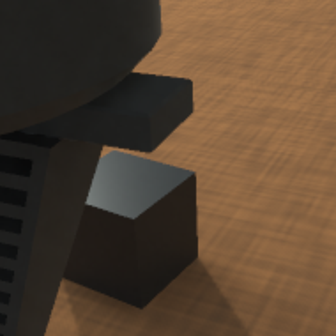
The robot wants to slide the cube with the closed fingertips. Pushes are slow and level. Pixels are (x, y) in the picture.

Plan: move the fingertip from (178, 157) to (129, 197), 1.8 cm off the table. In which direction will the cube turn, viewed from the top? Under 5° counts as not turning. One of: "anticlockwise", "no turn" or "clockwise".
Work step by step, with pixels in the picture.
In the picture, it goes mostly left.
The center of mass is at (127, 226). Projected to the push's height, it's at (126, 219).
The push's line passes above the center of mass.
Pushing left, above the center of mass, turns it counterclockwise.
Answer: anticlockwise
